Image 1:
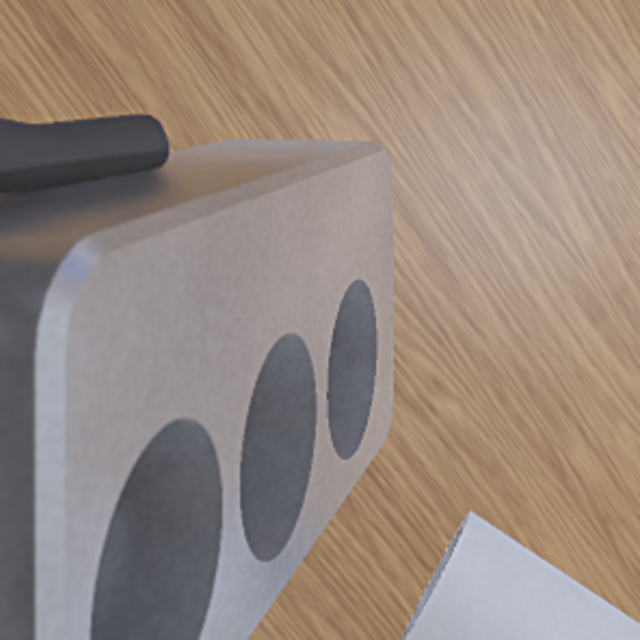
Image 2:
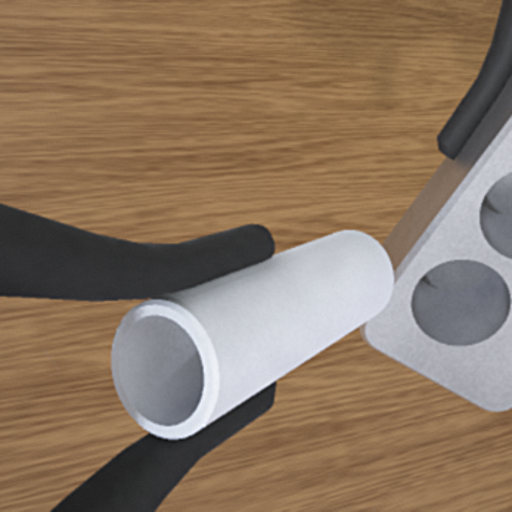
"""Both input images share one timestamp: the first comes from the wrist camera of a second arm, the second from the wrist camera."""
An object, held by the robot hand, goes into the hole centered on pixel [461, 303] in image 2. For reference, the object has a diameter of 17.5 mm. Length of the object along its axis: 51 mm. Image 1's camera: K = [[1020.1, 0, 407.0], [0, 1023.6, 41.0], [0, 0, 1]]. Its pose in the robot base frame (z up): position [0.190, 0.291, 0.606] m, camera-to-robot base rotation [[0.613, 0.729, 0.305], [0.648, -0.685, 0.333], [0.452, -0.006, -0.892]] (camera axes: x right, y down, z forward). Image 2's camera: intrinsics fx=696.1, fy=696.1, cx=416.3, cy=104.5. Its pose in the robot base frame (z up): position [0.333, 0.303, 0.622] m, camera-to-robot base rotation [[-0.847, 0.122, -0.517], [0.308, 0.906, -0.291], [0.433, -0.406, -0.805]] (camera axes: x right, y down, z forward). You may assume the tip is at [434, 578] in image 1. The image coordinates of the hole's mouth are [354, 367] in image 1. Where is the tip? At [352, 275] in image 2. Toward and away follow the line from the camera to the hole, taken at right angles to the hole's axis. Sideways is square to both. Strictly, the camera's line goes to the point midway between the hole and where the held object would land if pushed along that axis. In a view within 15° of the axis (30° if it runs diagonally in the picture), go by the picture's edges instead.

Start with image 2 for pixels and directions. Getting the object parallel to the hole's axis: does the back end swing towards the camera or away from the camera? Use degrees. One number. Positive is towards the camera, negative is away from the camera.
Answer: -17

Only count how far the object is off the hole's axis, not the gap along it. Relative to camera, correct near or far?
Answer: Far

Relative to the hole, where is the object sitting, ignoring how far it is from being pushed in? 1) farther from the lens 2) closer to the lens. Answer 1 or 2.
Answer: 2

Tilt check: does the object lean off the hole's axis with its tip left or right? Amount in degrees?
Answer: 24° right

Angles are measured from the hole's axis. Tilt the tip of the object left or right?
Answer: Left

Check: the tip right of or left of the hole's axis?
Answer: left

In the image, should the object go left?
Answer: No

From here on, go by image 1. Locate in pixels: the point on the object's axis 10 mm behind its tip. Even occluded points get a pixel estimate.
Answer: [505, 626]

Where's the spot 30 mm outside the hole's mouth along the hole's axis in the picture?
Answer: [600, 385]

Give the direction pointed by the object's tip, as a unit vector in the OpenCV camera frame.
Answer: [-0.85, -0.48, 0.21]

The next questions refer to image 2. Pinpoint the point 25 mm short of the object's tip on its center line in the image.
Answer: [279, 311]

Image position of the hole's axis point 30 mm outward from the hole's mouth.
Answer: [474, 403]

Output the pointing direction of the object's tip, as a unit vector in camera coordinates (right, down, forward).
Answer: [0.39, -0.01, 0.92]

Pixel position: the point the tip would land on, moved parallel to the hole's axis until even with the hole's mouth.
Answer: [356, 249]

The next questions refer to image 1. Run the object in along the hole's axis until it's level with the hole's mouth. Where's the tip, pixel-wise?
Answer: [358, 568]
